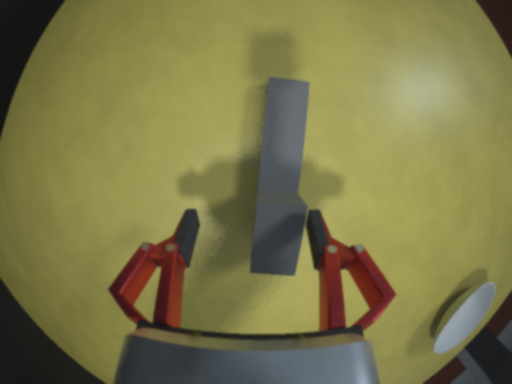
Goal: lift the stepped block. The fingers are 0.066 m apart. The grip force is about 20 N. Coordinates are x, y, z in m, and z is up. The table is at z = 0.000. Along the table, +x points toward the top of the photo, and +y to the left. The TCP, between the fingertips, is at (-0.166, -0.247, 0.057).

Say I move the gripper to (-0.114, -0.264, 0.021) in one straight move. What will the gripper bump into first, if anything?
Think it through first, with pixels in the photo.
Path of the gripper's tip: (252, 217) to (278, 133)
Height above the table: 0.057 m to 0.021 m
Nothing is in the way.
Answer: Nothing
